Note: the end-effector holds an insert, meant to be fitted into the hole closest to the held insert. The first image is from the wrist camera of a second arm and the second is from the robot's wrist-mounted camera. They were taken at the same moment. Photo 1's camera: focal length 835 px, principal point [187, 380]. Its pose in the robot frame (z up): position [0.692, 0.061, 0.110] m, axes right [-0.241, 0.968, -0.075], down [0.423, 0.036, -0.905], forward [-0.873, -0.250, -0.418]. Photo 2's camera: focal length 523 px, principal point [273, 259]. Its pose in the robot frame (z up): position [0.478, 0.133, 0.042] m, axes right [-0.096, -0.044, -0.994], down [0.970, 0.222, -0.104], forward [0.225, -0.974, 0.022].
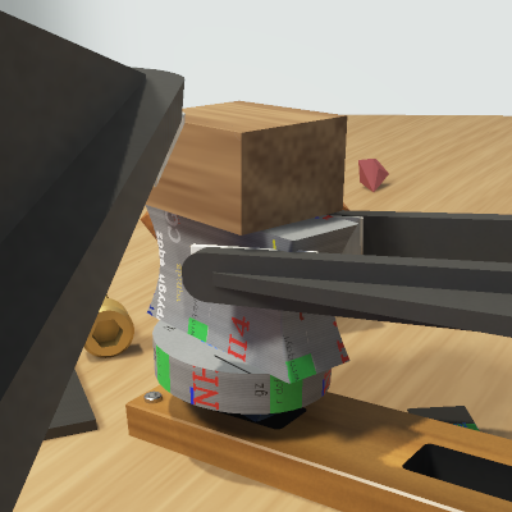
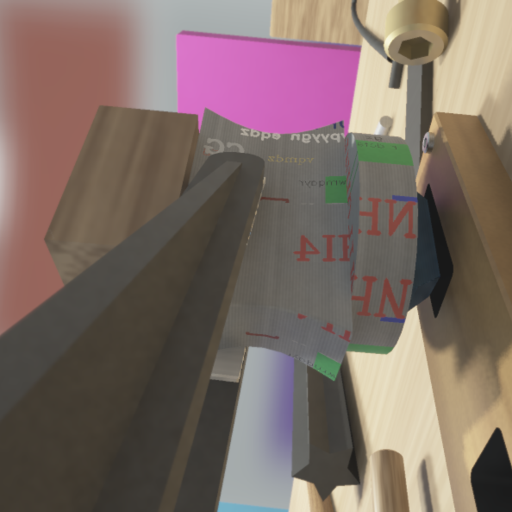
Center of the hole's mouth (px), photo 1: [243, 404]
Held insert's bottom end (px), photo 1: [240, 402]
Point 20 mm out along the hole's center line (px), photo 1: [239, 334]
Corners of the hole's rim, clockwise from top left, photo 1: [179, 400], [211, 381], [309, 409], [279, 430]
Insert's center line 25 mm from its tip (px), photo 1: [240, 314]
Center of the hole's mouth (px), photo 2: [431, 246]
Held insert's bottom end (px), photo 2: [427, 247]
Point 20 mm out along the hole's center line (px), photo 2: [340, 236]
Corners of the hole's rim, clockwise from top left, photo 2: [428, 180], [454, 270], [435, 321], [414, 228]
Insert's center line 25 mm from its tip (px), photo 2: [314, 236]
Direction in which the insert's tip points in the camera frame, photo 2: [1.00, 0.09, 0.02]
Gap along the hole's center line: 1 mm
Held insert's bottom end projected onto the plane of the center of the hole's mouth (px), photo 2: [430, 247]
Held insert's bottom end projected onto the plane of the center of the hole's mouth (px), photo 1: [241, 405]
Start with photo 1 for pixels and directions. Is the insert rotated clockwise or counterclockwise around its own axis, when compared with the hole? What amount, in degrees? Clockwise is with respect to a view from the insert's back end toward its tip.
14 degrees clockwise
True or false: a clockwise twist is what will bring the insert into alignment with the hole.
False
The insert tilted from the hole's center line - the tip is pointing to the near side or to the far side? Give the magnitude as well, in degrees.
1 degree to the far side
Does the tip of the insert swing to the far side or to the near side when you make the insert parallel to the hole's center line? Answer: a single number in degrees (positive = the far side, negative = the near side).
-1
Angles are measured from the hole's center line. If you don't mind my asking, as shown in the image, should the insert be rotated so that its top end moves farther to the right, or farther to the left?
Its top end should move 3° farther to the left.
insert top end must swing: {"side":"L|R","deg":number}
{"side":"L","deg":3}
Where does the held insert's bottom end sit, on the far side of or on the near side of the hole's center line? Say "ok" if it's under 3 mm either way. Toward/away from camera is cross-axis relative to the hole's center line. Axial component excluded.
ok
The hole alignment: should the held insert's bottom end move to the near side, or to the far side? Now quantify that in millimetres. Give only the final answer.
0 mm
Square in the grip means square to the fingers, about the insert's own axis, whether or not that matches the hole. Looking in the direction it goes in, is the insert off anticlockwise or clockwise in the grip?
clockwise
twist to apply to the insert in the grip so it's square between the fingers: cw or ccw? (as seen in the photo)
ccw
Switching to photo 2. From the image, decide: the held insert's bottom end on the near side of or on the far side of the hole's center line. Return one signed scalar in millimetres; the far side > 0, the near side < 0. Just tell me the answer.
1
